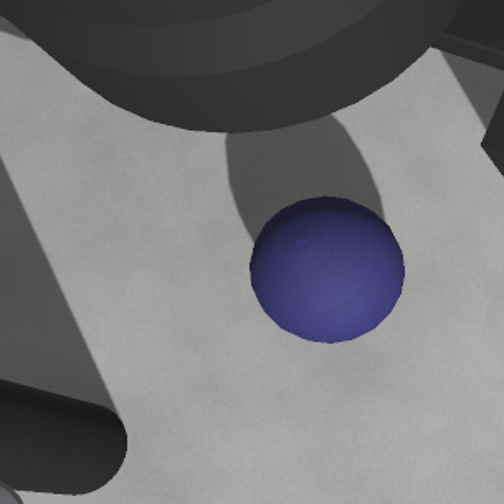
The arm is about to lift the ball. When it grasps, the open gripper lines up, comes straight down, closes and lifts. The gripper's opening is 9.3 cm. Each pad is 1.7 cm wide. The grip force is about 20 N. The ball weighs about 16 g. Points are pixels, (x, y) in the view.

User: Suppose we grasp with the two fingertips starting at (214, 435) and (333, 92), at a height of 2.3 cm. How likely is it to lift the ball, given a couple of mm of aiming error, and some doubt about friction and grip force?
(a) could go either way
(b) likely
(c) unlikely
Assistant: a
